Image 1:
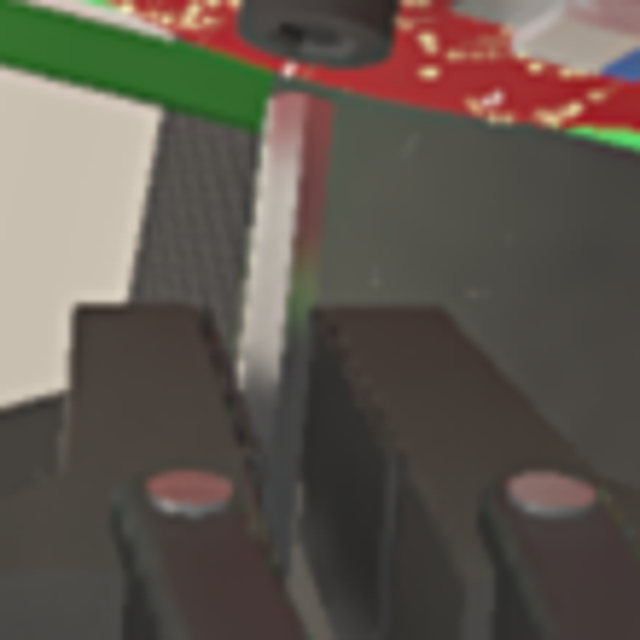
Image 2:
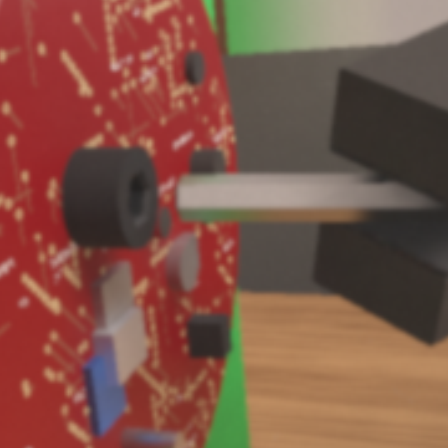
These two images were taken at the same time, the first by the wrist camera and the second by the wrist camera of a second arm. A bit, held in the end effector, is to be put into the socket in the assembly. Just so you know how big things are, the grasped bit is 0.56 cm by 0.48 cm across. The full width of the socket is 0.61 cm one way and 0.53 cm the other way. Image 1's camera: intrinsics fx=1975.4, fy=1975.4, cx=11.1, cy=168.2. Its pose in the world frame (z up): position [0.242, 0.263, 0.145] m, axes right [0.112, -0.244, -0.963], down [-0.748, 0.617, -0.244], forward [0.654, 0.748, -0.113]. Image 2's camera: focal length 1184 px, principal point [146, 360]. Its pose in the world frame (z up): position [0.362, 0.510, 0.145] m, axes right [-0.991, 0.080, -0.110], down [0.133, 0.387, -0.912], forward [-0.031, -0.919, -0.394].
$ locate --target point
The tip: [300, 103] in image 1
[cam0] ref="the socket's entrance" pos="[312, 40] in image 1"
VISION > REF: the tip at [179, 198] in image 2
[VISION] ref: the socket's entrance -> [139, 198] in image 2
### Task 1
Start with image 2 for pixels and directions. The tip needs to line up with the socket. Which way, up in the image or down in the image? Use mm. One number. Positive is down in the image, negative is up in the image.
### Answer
0.0
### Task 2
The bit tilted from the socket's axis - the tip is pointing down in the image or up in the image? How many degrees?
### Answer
0°
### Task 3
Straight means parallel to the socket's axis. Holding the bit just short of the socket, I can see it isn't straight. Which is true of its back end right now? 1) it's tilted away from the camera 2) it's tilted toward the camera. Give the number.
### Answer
1
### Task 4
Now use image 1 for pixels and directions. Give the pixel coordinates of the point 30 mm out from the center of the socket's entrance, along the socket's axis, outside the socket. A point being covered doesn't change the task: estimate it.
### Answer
[244, 408]
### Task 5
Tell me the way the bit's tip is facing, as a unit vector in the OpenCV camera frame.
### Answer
[0.15, -0.91, 0.38]
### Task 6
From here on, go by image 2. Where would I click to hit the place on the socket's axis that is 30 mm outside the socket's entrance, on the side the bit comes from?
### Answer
[381, 199]
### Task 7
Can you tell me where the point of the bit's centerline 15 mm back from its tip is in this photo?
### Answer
[302, 197]
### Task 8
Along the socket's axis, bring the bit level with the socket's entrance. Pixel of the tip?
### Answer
[139, 198]
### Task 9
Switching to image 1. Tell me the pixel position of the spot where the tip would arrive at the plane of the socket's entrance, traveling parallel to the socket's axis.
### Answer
[312, 40]
